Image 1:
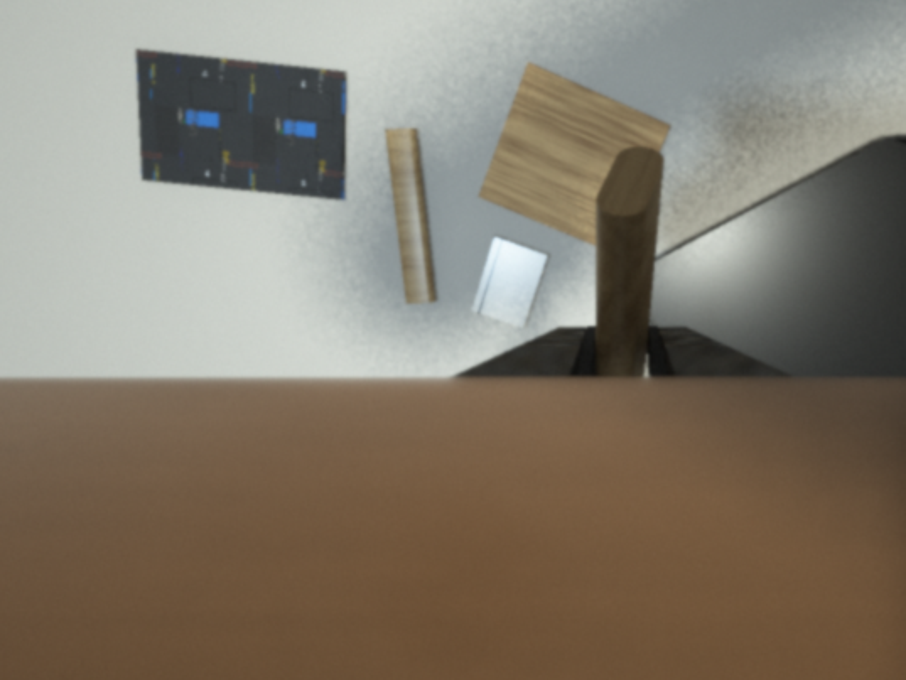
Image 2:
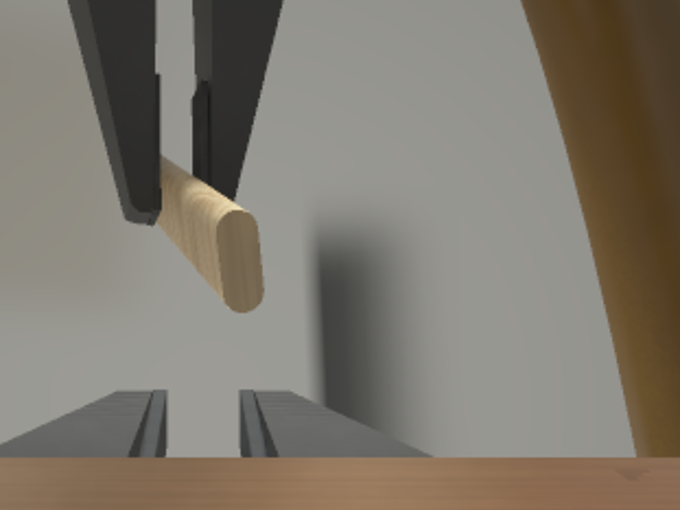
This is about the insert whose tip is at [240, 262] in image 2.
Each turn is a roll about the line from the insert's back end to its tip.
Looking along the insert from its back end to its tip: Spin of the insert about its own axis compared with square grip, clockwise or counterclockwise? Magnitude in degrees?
15° clockwise

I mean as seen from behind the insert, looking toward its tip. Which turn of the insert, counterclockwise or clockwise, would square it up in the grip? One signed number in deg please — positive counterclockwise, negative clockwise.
15

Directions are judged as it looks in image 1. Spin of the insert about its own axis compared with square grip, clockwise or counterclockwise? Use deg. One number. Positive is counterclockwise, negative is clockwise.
-15

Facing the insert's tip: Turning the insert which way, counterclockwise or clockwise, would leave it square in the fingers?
Clockwise
